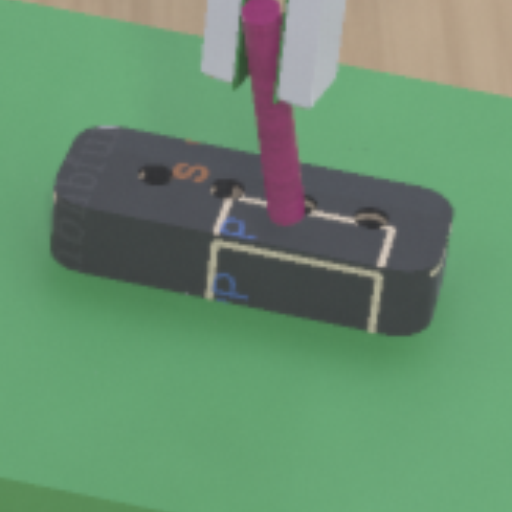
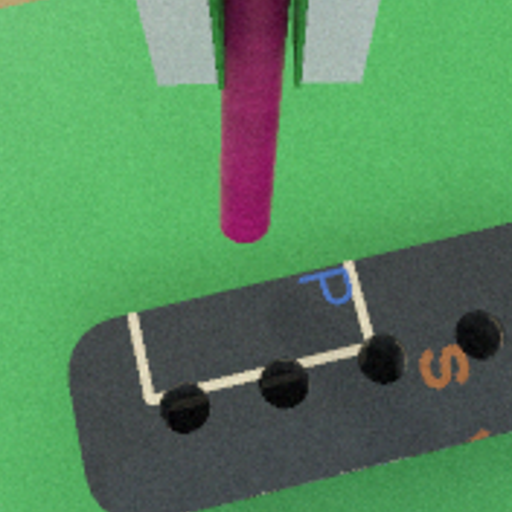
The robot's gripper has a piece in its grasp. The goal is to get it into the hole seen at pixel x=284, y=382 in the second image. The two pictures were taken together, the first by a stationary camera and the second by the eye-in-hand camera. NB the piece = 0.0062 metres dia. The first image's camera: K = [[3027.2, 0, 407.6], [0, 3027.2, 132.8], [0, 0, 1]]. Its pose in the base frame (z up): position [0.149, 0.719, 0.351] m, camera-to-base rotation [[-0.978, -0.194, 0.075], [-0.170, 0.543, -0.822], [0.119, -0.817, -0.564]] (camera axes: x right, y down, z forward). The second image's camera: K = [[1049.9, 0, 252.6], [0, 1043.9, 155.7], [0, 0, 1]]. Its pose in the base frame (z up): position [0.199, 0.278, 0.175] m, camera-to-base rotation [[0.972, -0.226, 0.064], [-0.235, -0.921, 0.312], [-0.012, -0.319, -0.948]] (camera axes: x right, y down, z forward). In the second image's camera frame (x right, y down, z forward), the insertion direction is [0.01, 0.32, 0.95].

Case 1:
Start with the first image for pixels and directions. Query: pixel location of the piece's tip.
(286, 211)
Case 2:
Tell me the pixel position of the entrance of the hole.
(299, 203)
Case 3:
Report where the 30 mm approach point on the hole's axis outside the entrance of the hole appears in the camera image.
(316, 61)
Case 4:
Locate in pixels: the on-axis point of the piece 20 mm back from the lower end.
(276, 134)
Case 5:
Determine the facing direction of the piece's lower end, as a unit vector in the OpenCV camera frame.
[0.05, 0.65, 0.76]
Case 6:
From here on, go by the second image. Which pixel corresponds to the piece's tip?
(244, 221)
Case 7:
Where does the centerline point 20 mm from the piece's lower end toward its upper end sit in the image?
(250, 121)
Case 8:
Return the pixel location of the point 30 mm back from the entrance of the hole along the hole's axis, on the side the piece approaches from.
(289, 349)
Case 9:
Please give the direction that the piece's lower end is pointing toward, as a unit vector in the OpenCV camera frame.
[-0.04, 0.59, 0.81]
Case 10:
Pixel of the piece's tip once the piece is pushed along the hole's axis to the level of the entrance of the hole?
(246, 244)
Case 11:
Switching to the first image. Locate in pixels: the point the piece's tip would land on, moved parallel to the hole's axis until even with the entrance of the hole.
(280, 266)
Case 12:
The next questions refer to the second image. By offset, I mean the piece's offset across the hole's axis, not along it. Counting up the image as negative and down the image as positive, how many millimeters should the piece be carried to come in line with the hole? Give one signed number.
+18.1 mm
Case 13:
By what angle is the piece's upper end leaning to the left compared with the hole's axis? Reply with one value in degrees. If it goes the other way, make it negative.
-3
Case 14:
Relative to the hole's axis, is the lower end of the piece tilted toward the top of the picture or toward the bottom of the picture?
Down
